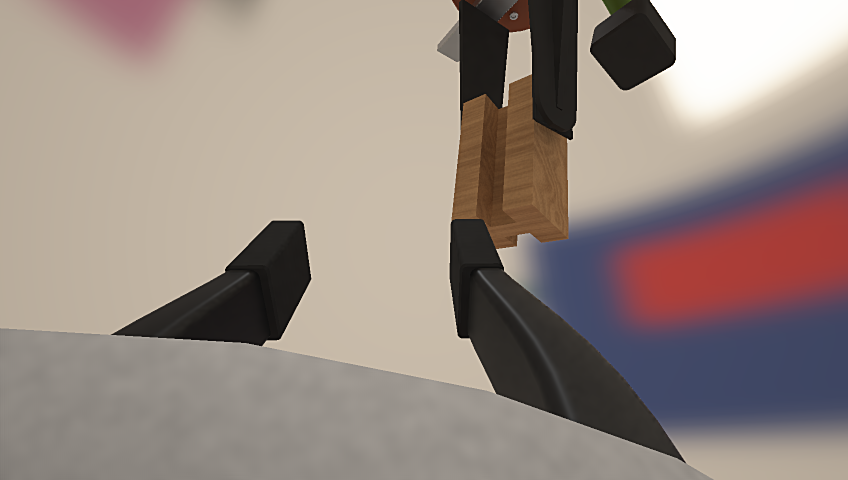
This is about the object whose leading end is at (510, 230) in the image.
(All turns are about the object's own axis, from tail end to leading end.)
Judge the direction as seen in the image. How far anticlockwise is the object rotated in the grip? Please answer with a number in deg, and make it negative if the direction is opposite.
-19

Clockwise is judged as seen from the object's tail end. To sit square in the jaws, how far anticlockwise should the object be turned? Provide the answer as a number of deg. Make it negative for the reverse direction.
-19

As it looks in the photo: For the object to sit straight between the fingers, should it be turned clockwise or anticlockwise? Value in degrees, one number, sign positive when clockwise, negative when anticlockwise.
-19

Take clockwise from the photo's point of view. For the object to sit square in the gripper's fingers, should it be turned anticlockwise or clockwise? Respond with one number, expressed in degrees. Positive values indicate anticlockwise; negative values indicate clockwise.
19
